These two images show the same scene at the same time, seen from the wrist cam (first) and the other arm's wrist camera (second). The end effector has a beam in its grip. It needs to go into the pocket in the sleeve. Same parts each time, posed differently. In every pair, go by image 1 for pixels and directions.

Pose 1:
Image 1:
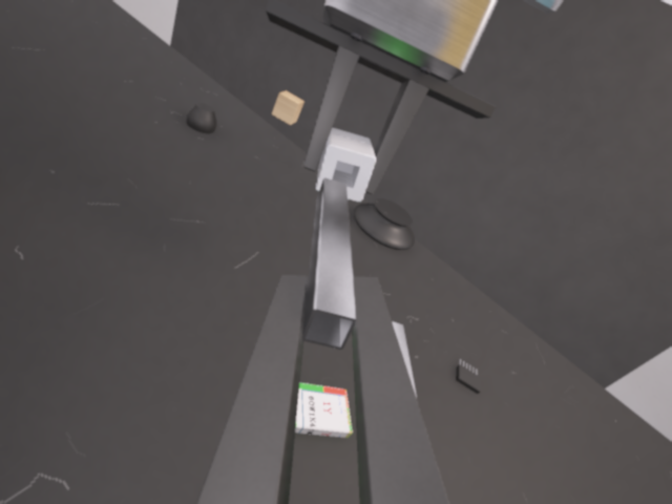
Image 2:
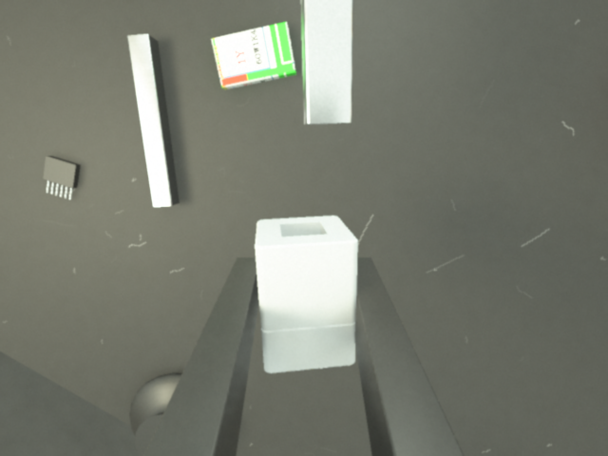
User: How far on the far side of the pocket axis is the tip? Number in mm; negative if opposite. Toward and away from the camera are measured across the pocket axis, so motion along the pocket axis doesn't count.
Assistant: -2

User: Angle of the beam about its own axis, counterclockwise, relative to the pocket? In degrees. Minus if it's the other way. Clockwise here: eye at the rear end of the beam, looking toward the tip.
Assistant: -2.7

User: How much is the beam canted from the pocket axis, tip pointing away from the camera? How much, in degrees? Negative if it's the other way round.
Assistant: 0.0
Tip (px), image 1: [331, 192]
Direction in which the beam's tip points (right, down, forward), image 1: [0.00, -0.53, 0.85]

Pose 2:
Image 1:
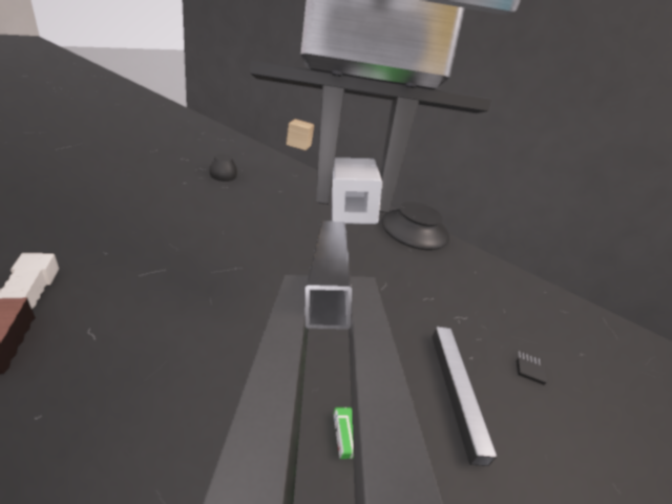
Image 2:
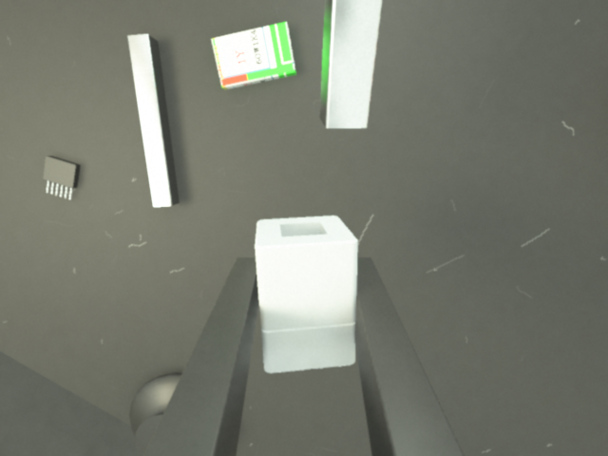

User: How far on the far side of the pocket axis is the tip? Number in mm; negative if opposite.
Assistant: 2

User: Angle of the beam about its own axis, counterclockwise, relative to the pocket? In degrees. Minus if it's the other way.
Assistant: 0.0

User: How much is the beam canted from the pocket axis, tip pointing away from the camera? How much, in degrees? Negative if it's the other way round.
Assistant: 16.1
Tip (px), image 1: [332, 232]
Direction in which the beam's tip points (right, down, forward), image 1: [0.00, -0.26, 0.97]
